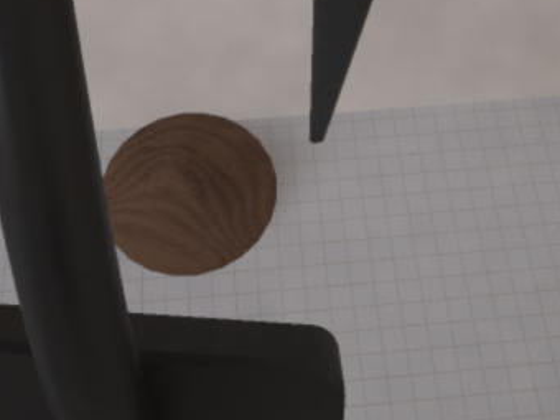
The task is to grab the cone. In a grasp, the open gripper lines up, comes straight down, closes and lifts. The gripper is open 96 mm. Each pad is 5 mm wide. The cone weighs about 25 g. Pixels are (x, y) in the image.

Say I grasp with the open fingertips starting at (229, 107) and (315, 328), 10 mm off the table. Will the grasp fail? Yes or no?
Yes
